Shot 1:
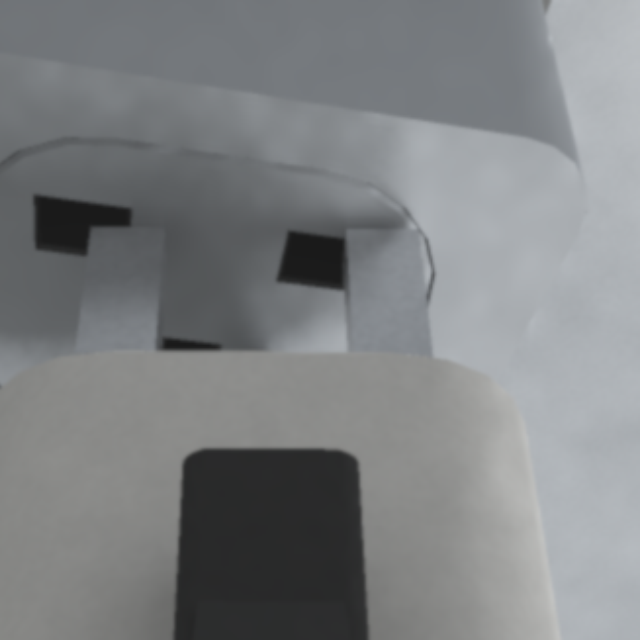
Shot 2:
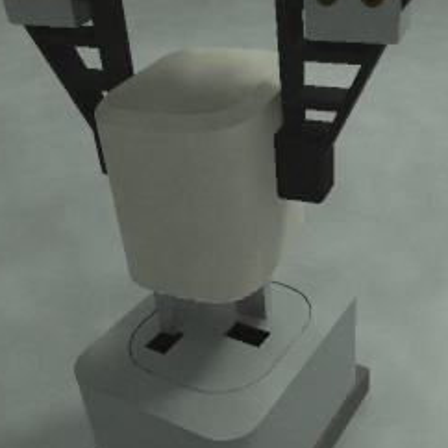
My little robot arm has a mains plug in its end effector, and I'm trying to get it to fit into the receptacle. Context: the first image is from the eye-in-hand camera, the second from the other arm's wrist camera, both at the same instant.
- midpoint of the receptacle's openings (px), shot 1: (194, 322)
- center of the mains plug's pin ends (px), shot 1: (255, 321)
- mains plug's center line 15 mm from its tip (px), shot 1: (254, 444)
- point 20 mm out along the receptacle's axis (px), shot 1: (186, 489)
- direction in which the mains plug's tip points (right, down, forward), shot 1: [0.00, -0.86, 0.51]
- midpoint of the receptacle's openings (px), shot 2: (222, 325)
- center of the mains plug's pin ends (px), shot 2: (227, 308)
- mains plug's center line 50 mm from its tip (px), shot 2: (205, 125)
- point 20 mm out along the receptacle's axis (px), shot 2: (213, 259)
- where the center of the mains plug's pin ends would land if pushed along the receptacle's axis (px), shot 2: (227, 310)
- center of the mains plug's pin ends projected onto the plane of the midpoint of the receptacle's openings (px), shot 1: (255, 315)

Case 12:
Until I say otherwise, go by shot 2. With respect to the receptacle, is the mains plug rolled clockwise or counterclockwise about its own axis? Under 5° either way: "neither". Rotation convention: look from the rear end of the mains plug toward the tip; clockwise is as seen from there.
counterclockwise

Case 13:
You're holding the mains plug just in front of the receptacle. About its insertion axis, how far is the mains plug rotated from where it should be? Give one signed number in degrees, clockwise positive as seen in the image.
-9°

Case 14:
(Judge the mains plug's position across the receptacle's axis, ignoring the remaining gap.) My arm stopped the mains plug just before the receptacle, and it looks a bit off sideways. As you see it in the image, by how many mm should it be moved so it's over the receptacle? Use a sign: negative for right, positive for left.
+1.9 mm

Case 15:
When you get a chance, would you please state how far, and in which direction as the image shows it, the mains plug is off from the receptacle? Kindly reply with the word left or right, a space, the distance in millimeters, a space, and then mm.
right 1.9 mm

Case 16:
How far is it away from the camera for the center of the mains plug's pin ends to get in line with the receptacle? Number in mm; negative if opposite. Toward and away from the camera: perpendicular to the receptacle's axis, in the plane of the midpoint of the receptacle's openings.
-5.6

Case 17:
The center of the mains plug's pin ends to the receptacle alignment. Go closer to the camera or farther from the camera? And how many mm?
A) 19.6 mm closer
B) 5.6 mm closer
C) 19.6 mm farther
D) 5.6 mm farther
B

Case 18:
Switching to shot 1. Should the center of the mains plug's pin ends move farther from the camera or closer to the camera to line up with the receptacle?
farther

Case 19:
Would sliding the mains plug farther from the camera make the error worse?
No
